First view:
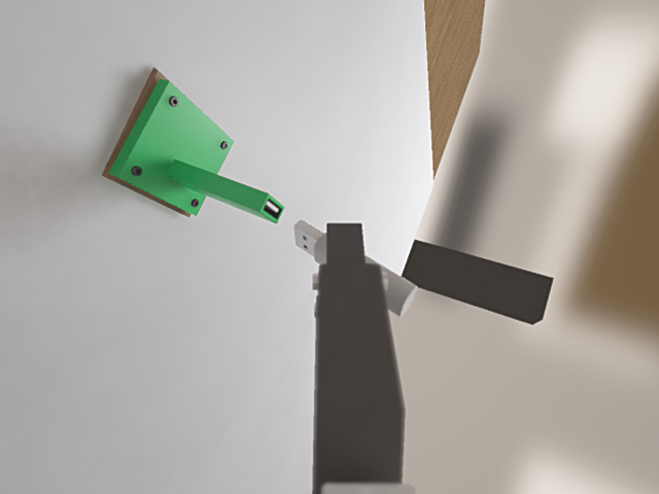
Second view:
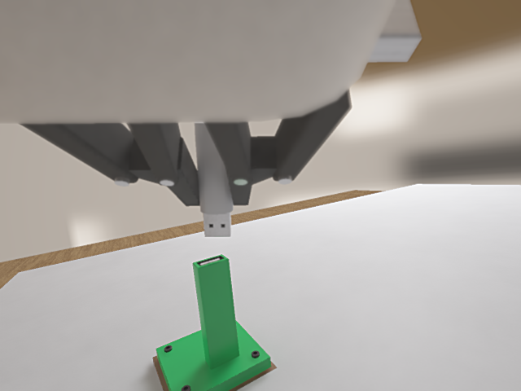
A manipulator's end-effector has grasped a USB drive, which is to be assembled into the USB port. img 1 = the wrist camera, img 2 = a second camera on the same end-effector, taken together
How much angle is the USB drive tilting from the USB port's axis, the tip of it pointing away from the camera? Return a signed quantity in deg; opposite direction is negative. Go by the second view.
9

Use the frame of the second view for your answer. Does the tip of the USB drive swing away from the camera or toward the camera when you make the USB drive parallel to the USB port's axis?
Toward

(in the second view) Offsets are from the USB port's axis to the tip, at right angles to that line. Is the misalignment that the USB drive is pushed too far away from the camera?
No

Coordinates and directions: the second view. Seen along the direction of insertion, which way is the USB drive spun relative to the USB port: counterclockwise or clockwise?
It's spun clockwise.

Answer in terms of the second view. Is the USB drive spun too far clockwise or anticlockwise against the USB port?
clockwise
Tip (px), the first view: (298, 232)
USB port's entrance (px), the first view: (273, 209)
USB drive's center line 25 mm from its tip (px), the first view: (348, 264)
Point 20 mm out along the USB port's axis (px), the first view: (314, 225)
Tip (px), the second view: (218, 235)
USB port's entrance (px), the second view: (210, 260)
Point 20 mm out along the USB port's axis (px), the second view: (205, 220)
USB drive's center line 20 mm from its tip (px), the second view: (216, 193)
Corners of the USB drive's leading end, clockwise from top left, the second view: (206, 233), (231, 232), (230, 237), (204, 237)
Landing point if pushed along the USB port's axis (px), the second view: (221, 261)
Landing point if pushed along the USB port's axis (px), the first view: (272, 222)
